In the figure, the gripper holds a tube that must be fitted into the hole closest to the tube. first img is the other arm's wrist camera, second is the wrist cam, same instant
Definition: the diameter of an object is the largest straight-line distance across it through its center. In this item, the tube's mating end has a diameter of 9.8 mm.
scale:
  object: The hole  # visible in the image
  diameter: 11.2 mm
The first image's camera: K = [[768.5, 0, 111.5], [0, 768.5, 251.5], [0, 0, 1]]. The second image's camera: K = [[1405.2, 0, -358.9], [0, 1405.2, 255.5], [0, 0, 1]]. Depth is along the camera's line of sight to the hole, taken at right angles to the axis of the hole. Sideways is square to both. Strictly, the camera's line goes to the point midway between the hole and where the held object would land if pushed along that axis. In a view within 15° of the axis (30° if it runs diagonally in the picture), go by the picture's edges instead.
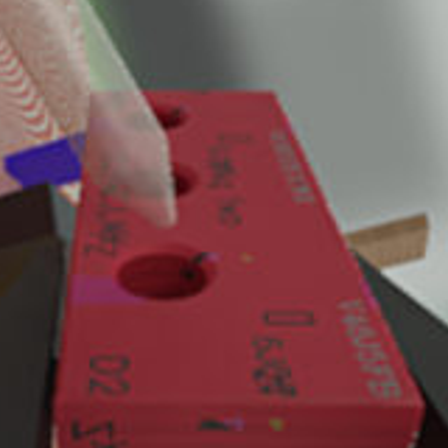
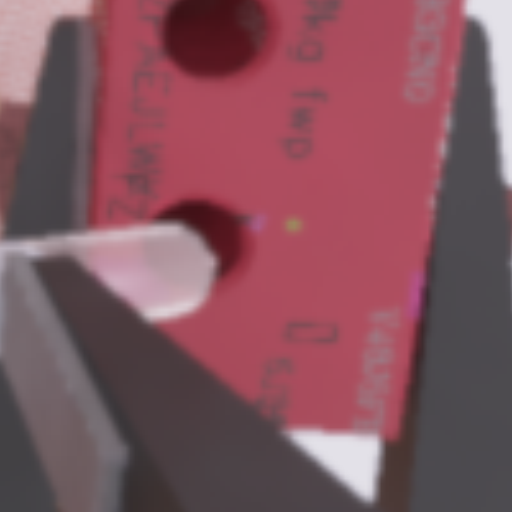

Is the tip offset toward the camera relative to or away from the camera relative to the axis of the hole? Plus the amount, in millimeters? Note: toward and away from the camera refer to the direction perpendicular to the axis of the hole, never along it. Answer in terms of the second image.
0 mm
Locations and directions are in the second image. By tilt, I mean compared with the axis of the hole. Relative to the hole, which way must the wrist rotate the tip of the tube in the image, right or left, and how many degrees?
Left, 25 degrees
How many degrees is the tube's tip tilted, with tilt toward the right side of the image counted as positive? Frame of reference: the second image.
25°
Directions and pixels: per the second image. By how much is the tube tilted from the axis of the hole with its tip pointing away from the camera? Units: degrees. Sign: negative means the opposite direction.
24
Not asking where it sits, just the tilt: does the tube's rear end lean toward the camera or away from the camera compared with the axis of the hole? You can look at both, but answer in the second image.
Toward
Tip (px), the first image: (167, 224)
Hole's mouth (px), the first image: (162, 269)
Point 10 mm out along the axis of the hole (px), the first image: (165, 197)
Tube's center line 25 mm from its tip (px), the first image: (56, 37)
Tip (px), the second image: (203, 263)
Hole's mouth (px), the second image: (193, 247)
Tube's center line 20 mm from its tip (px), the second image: (117, 278)
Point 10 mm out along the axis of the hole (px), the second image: (202, 278)
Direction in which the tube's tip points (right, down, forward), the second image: [0.72, -0.07, 0.69]
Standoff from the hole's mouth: 6 mm
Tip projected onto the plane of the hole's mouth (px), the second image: (197, 244)
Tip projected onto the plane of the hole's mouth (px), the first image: (165, 267)
